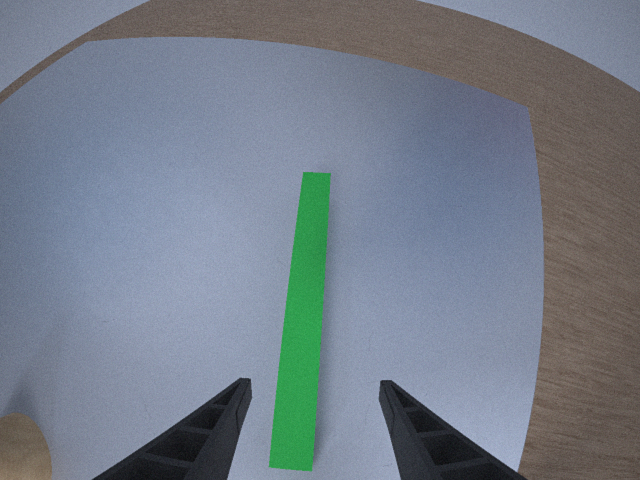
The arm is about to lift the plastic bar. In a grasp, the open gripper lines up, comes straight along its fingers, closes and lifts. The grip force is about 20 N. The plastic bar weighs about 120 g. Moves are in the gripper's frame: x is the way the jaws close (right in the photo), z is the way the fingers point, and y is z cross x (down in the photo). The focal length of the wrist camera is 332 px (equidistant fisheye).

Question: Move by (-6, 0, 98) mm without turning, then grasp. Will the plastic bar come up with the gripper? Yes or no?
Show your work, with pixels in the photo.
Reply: Open fingertips: (271, 307) and (340, 308)
Their height above the table: 32 mm
Way in: clear.
Between the pads: nothing. They close 4 mm short of it.
Answer: No
